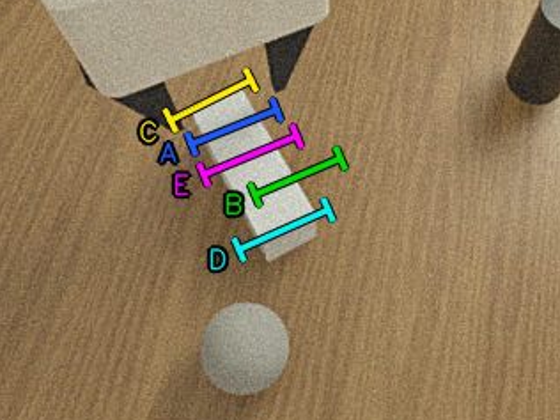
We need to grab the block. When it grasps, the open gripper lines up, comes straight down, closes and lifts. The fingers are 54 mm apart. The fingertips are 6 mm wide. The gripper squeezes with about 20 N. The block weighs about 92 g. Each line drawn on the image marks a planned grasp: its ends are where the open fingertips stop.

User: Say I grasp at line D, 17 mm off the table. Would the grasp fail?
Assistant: No
